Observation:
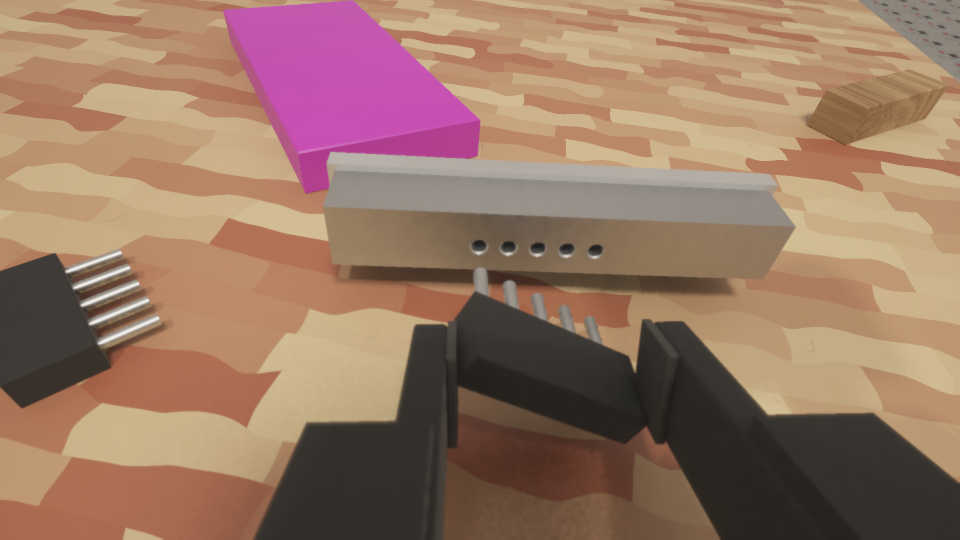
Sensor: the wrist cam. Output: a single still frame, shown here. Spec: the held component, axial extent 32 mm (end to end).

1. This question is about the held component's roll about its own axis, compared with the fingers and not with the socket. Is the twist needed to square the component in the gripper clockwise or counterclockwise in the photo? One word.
counterclockwise
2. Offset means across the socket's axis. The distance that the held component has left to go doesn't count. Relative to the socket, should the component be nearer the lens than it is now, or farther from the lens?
Farther
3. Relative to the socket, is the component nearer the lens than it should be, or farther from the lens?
Nearer
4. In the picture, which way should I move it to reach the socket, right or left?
right
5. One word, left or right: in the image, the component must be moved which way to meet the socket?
right
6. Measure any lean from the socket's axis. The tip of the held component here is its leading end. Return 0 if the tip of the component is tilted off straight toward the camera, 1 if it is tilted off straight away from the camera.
1
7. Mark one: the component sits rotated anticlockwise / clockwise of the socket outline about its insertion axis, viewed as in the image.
clockwise
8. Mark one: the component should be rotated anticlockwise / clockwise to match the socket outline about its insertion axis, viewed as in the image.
anticlockwise
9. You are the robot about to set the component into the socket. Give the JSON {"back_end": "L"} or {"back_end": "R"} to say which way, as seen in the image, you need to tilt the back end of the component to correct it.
{"back_end": "L"}
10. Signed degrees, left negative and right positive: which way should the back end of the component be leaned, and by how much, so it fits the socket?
-2°
